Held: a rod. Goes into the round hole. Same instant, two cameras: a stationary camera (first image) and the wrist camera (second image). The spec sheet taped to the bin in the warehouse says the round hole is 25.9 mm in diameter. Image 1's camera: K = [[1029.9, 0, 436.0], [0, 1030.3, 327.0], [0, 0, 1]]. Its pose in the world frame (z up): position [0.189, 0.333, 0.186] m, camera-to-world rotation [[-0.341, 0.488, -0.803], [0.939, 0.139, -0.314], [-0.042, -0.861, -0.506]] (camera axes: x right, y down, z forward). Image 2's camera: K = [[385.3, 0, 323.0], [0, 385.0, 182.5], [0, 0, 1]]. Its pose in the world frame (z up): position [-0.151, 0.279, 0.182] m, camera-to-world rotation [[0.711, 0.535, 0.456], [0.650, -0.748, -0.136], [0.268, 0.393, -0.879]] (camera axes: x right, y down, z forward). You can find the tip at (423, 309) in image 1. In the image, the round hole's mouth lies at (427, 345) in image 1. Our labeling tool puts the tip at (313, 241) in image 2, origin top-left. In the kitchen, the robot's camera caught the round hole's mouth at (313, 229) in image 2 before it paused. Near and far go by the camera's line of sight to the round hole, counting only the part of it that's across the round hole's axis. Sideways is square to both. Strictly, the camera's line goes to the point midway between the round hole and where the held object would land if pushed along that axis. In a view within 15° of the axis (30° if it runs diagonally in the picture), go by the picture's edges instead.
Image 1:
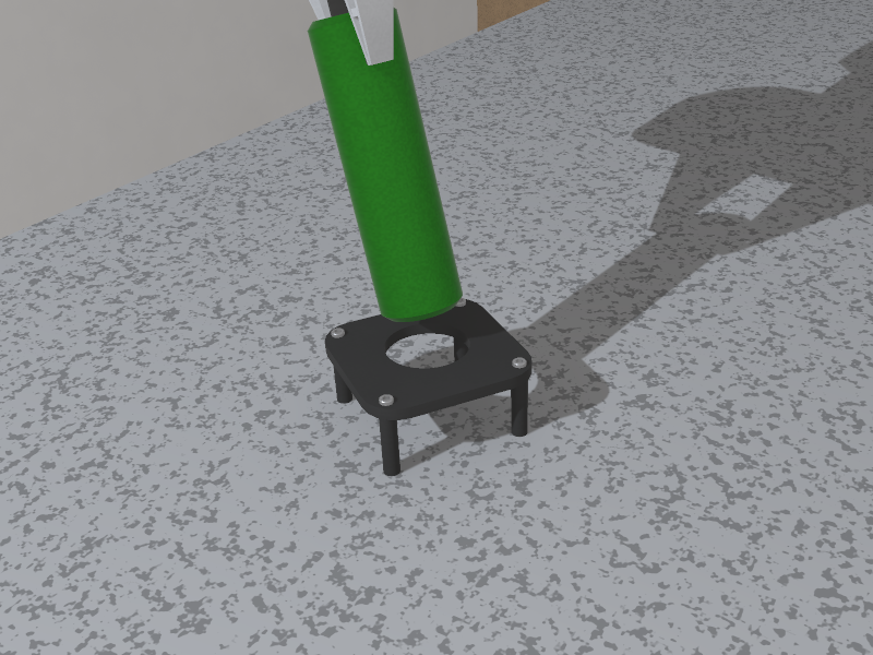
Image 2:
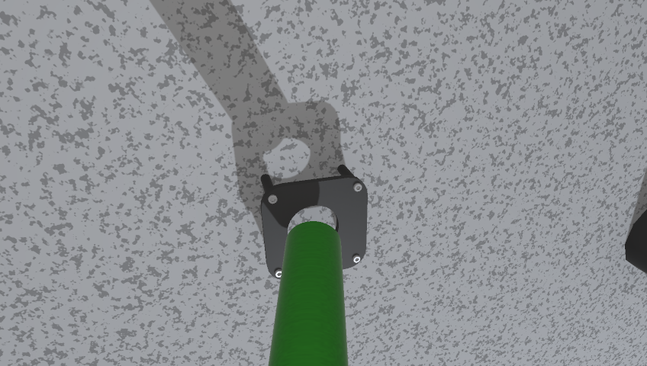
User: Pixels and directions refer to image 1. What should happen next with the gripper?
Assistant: Tilt the rod's rear end 10 deg to the right and 13 deg toward the viewer, pivoting on its tip. Shift the rod 0.6 mm to the right and 2.8 mm toward the viewer. Then guide it straight in.
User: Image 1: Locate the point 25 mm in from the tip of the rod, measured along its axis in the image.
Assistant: (403, 228)
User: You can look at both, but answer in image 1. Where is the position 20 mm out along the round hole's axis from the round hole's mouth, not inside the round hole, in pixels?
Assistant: (423, 286)
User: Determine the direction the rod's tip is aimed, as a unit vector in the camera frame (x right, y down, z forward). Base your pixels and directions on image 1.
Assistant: [0.23, 0.93, 0.30]
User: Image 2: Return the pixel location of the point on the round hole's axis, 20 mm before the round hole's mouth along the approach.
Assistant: (324, 251)
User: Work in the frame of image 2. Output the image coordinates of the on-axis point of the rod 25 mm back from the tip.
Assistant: (311, 279)
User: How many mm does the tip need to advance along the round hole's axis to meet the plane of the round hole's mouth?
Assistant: 10.9 mm
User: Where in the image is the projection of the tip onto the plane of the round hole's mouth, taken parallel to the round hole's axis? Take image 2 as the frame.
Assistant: (308, 229)
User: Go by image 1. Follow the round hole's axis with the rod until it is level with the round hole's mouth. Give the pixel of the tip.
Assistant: (424, 340)
